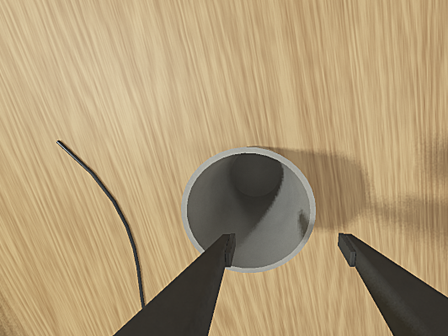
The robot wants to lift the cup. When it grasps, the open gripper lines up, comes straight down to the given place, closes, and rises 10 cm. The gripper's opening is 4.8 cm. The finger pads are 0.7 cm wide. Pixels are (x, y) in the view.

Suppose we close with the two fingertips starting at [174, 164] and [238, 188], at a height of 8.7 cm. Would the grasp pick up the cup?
Yes
